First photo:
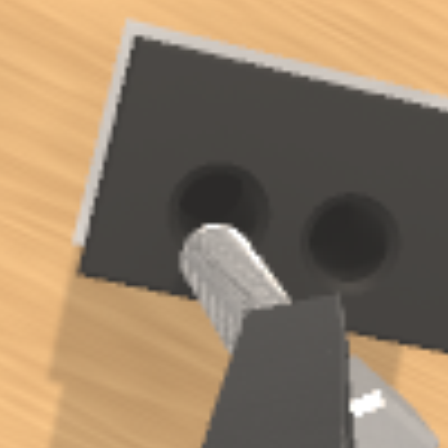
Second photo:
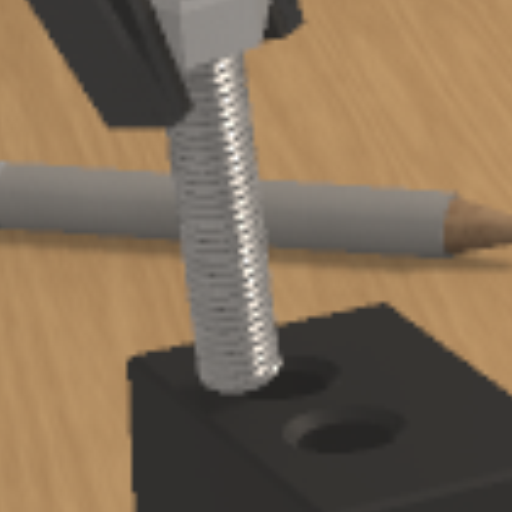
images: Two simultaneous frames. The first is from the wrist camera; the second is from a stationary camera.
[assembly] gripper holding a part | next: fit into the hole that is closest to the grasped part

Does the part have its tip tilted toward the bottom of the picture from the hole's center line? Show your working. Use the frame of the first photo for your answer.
Tip at [214, 255]
10 mm back along its center line: [232, 282]
If it were straight, that would be at [218, 267]
The difference has a component of 16.0 px toward the bottom of the picture
At about 7.55 px/mm, that's 16.0 / 7.55 = 2.1 mm
Its tail end leans asin(2.1 / 10) = 12° that way, so its tip points toward the top of the picture
Answer: no
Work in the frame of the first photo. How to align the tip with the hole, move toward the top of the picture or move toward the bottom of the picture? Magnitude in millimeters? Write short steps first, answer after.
Tip at [214, 255], hole at [219, 214]
Gap along the axis ≈ 2.4 mm
Pushed straight in, it lands at [213, 252]
Its miss has a component of 38.2 px toward the bottom of the picture
Scale that way ≈ 7.04 px/mm
Offset = 38.2 / 7.04 = 5.4 mm
Answer: 5.4 mm up
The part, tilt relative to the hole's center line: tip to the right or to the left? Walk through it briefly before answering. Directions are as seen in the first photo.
Tip at [214, 255]
10 mm back along its center line: [232, 282]
If it were straight, that would be at [218, 267]
The difference has a component of 14.0 px to the right
At about 7.6 px/mm, that's 14.0 / 7.6 = 1.8 mm
Its tail end leans asin(1.8 / 10) = 10° that way, so its tip points to the left
Answer: left
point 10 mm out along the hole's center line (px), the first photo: [222, 224]
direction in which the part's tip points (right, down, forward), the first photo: [-0.31, -0.24, 0.92]
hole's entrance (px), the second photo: [280, 377]
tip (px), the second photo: [239, 369]
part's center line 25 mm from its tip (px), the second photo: [218, 203]
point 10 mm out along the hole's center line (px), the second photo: [278, 300]
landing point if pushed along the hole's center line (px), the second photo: [240, 387]
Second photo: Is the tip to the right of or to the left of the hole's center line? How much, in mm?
4.9 mm left
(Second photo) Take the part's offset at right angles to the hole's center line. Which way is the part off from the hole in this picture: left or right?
left
